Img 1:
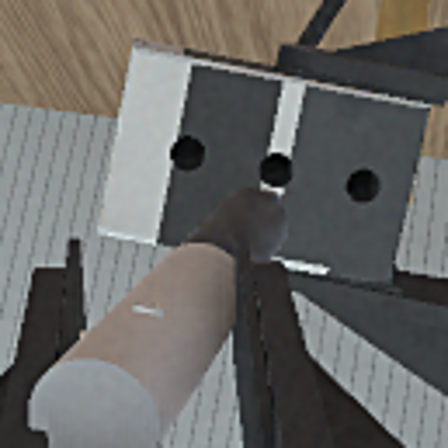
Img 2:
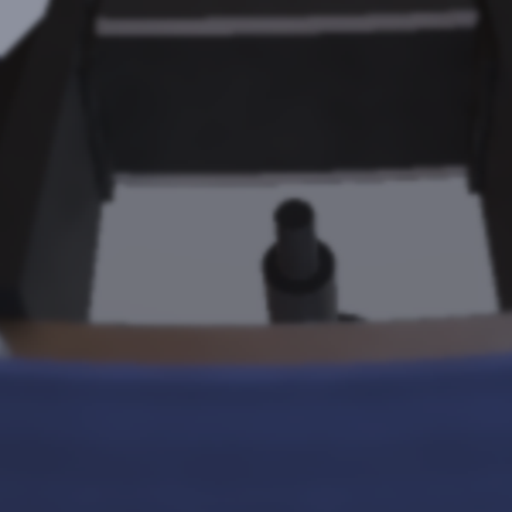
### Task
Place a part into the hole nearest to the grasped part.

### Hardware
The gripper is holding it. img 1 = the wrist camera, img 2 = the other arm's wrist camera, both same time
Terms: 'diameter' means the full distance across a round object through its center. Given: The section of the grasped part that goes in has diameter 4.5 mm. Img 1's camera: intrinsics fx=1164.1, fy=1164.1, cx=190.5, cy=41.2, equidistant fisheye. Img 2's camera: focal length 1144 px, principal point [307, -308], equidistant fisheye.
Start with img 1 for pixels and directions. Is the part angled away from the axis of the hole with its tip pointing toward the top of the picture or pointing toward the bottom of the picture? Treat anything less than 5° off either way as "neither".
neither
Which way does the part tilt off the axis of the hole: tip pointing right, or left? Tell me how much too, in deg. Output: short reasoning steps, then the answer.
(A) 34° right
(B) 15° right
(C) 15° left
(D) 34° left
Tip at [265, 205]
50 mm back along its center line: [168, 329]
If it were straight, that would be at [324, 340]
The difference has a component of 155.0 px left
At about 12.19 px/mm, that's 155.0 / 12.19 = 12.7 mm
Its back end leans asin(12.7 / 50) = 15° that way, so its tip points right
Answer: B
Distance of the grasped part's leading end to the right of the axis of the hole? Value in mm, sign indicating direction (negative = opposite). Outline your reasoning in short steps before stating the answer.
Tip at [265, 205], hole at [276, 170]
Gap along the axis ≈ 23.0 mm
Pushed straight in, it lands at [249, 169]
Its miss has a component of 26.5 px left
Scale that way ≈ 6.97 px/mm
Offset = 26.5 / 6.97 = 3.8 mm
Answer: -3.8
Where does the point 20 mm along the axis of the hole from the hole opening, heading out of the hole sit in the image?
[293, 200]
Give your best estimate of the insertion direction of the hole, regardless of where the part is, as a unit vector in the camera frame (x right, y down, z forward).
[-0.03, -0.08, 1.00]
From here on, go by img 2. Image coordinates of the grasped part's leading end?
[294, 213]
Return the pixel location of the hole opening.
[283, 54]
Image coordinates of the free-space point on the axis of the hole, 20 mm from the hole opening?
[288, 215]
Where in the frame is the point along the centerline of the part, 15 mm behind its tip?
[300, 285]
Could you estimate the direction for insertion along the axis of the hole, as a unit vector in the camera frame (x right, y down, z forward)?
[-0.01, -0.97, -0.24]
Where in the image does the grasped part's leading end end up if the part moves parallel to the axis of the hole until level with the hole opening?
[289, 34]
